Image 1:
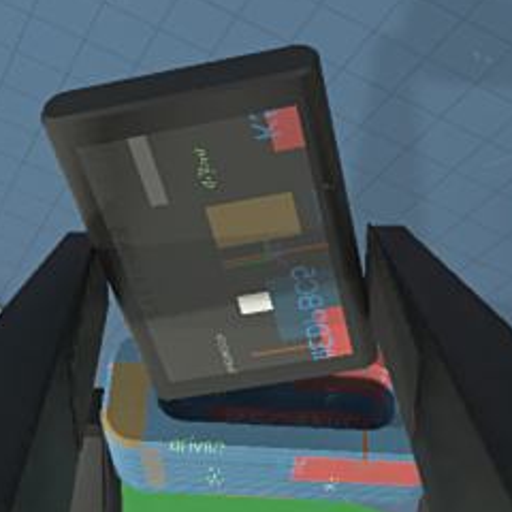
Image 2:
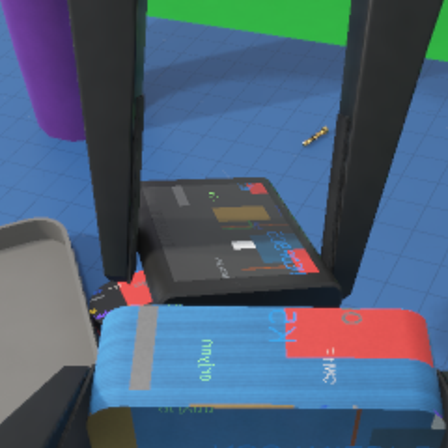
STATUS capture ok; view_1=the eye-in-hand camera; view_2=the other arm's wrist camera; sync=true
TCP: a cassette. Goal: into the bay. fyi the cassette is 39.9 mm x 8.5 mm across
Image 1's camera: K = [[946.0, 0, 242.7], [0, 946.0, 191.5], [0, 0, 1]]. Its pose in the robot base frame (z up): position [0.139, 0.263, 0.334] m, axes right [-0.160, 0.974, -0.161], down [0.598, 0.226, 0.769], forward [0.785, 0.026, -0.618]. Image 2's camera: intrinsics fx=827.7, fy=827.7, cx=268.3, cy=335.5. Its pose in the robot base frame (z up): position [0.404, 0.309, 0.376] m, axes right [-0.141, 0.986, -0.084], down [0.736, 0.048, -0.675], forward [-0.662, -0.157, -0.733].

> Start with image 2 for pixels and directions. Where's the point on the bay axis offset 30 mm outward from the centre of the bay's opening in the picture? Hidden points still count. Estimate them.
(264, 237)
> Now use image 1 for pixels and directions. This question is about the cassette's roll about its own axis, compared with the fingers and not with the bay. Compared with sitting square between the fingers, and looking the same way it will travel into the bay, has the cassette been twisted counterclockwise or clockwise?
clockwise
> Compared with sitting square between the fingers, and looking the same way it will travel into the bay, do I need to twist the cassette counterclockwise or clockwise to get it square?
counterclockwise
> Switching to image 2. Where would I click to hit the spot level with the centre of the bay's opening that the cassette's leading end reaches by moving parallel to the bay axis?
(252, 341)
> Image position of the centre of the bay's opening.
(265, 341)
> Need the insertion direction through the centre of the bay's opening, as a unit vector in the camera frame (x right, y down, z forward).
[0.01, 0.77, -0.64]
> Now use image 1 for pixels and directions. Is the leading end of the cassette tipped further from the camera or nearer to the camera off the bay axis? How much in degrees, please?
16 degrees nearer
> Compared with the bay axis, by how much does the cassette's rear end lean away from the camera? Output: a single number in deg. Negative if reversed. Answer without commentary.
16
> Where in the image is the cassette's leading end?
(265, 368)
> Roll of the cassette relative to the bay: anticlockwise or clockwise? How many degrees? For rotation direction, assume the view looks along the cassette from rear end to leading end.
5 degrees anticlockwise
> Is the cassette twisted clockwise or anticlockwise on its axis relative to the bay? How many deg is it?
5 degrees anticlockwise
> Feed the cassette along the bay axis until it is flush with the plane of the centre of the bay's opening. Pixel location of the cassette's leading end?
(263, 391)
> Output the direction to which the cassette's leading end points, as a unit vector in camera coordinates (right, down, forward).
[0.22, 0.78, 0.58]
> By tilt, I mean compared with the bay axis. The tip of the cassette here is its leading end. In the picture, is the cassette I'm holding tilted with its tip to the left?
No
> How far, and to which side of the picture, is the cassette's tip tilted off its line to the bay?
15° to the right
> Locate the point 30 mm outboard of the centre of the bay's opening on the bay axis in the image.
(284, 312)
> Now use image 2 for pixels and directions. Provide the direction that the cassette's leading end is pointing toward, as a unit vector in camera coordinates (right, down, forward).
[0.26, 0.54, -0.80]
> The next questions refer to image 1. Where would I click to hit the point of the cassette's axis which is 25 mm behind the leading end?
(232, 263)
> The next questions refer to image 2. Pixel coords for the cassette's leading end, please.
(253, 306)
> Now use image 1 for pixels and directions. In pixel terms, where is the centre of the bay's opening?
(277, 391)
